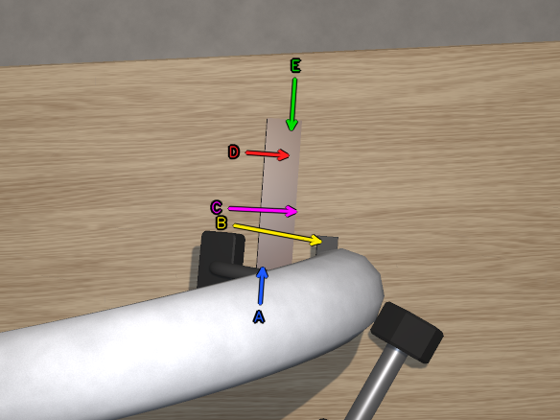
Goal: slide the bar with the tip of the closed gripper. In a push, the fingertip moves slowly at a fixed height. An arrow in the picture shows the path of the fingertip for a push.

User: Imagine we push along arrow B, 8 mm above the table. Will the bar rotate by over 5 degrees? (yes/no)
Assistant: yes
